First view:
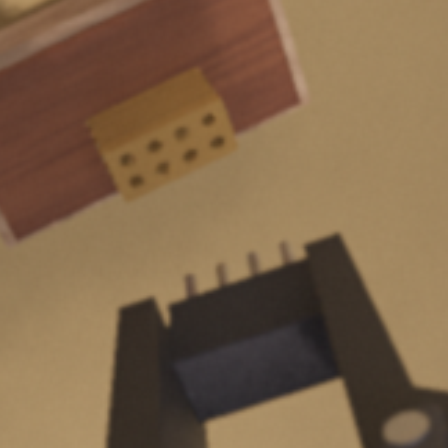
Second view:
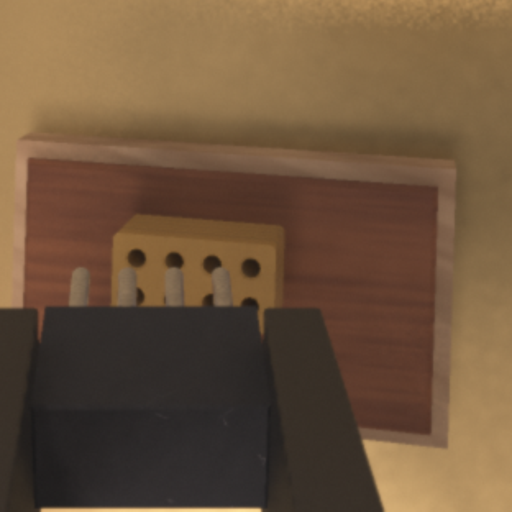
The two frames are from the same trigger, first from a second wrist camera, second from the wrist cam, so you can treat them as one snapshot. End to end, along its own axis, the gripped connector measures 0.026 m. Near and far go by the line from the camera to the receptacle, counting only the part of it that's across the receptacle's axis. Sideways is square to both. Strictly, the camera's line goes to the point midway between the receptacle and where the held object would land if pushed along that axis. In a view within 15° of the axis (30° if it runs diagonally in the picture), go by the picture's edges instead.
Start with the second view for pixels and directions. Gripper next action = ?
Tilt the gripped connector's rear end 11.5° to the left and 16.4° toward the top of the picture, pivoting on its tip. Shift the gripped connector 6 mm toward the bottom of the picture. Then guide it straight in.
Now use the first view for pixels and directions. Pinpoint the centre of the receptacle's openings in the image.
[173, 151]
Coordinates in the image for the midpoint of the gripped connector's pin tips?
[242, 276]
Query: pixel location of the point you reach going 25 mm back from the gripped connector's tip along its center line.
[259, 366]
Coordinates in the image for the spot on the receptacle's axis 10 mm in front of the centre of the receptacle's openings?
[193, 185]
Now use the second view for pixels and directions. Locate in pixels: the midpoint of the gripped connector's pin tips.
[150, 295]
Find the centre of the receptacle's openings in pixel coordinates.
[192, 282]
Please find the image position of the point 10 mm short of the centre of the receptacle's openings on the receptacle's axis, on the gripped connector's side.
[178, 305]
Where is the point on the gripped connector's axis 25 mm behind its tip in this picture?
[150, 450]
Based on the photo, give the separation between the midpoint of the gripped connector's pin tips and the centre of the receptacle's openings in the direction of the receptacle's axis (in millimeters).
27 mm
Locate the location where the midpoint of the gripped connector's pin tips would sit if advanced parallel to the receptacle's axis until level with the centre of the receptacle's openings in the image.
[194, 236]
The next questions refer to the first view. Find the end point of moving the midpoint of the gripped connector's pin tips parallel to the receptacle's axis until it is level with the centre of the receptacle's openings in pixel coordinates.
[183, 178]
